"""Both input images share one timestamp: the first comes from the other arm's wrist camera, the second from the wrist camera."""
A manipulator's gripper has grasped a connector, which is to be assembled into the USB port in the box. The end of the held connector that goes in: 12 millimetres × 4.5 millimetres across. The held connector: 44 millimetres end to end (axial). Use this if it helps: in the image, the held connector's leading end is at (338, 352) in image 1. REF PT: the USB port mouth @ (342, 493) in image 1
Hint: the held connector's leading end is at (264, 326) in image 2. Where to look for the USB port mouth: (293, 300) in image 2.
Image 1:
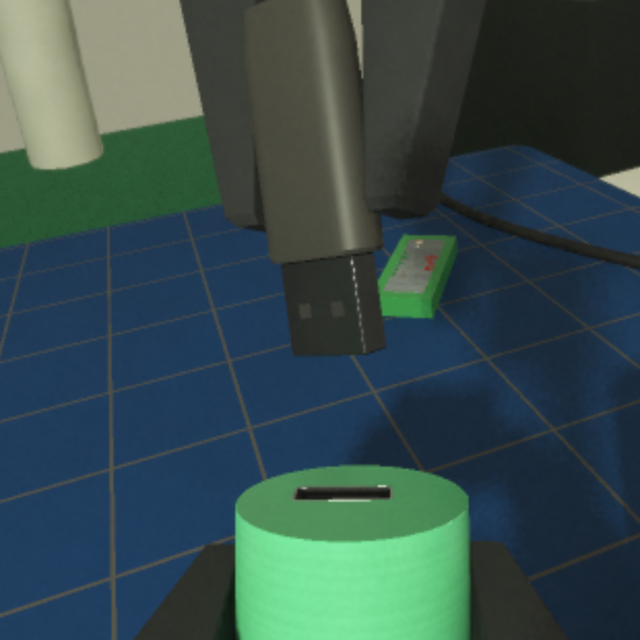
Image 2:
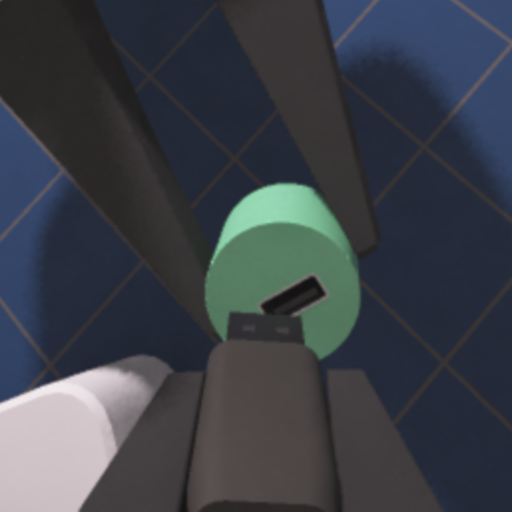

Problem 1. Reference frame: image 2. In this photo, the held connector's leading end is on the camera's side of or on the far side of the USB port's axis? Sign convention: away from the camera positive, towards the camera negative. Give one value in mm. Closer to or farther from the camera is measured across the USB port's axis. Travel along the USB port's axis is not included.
-5.6
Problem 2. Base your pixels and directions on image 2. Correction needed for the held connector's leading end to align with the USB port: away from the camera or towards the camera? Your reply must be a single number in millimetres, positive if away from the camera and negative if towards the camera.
+5.6
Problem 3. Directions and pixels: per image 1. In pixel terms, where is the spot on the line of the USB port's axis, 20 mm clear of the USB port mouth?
(341, 342)
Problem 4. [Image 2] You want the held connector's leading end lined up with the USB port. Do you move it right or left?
Right
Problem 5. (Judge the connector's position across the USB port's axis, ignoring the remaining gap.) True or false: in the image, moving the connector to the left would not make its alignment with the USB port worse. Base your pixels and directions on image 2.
False
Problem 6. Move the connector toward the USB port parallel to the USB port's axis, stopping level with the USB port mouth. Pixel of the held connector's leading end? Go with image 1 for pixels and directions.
(340, 511)
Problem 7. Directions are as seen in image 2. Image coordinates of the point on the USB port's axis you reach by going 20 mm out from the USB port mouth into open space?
(287, 363)
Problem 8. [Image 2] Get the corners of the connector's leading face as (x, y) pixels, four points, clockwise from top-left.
(229, 310), (301, 315), (299, 342), (227, 337)
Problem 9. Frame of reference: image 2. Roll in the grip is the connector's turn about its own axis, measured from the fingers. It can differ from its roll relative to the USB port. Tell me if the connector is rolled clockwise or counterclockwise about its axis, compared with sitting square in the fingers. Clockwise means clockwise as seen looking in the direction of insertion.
Clockwise
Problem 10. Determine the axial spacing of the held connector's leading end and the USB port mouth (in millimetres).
19.5
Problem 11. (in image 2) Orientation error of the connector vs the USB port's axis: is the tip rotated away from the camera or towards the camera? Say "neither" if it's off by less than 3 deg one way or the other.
Away
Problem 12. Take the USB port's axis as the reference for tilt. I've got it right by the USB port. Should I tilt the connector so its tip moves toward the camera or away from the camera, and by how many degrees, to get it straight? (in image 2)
Tip toward the camera, 6°
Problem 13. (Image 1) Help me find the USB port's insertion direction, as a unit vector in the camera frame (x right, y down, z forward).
[0.01, 1.00, -0.05]
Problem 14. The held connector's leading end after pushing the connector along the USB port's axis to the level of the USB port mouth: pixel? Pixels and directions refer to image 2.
(273, 270)
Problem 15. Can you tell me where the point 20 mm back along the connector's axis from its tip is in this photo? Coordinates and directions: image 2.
(264, 395)
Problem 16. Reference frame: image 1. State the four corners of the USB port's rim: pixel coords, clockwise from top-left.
(298, 487), (389, 486), (390, 498), (293, 499)
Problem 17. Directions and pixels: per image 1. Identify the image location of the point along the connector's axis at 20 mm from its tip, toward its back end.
(317, 194)
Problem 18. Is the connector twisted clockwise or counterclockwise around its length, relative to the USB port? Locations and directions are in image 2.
Clockwise
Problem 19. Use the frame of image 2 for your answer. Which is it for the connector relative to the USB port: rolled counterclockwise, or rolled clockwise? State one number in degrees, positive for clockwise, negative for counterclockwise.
+36
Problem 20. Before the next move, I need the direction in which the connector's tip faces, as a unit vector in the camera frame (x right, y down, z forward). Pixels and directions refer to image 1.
[0.13, 0.99, -0.02]
